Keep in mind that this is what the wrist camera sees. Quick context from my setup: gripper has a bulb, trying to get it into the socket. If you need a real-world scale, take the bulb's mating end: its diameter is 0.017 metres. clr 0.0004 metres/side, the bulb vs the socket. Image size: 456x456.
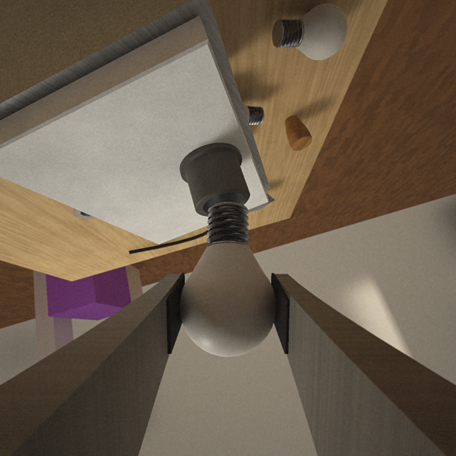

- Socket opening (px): [223, 203]
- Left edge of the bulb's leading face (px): [209, 210]
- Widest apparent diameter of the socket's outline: 42 px
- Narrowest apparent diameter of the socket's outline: 18 px
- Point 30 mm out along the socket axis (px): [244, 271]
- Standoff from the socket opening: 0.004 m
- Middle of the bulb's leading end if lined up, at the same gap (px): [225, 211]
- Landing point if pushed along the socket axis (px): [225, 201]

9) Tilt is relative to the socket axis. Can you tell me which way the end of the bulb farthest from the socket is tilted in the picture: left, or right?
Left

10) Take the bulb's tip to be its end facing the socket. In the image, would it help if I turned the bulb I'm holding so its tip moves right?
No
